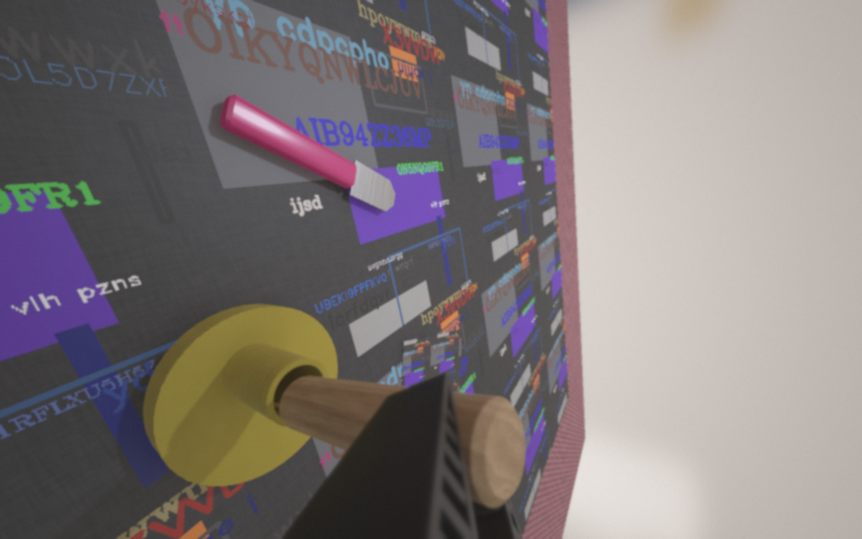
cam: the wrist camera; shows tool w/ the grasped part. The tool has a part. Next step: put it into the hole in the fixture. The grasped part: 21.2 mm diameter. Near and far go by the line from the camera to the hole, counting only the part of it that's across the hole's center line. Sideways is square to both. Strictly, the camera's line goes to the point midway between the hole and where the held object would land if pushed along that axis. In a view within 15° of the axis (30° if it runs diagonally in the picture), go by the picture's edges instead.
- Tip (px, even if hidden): (303, 402)
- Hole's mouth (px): (300, 391)
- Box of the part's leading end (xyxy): [282, 380, 322, 424]
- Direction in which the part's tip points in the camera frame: [-0.74, 0.17, 0.65]
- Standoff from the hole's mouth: 1.9 mm
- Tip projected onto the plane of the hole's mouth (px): (301, 400)
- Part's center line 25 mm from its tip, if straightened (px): (340, 419)
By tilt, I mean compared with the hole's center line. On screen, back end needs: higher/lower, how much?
Lower, 5.2°
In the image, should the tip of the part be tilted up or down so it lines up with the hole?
up
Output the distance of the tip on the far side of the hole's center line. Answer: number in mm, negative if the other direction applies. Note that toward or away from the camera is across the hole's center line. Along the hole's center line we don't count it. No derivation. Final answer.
+2.6
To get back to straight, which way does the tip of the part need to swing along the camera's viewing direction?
Toward the camera
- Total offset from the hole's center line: 3.9 mm
